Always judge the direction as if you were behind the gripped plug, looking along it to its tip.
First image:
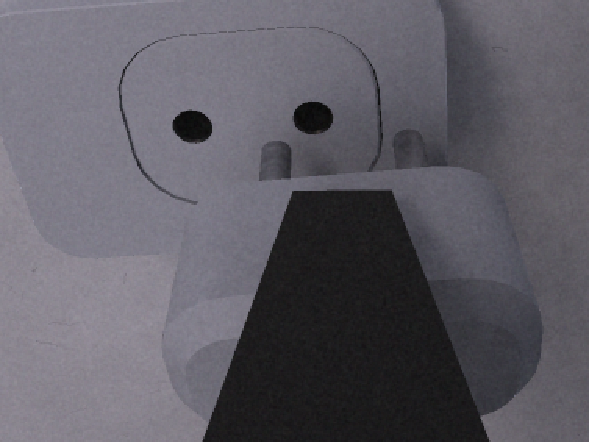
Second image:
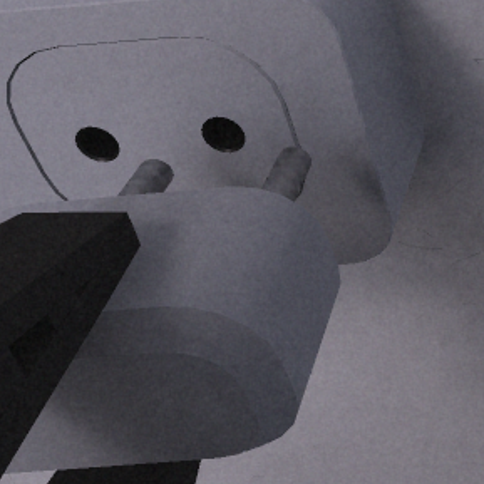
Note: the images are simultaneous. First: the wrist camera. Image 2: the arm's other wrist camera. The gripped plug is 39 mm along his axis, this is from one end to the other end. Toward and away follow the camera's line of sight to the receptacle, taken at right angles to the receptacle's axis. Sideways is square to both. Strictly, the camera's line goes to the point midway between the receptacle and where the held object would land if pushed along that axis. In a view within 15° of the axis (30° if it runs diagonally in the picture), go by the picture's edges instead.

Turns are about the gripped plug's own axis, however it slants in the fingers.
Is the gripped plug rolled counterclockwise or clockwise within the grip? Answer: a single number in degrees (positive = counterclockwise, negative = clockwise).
4
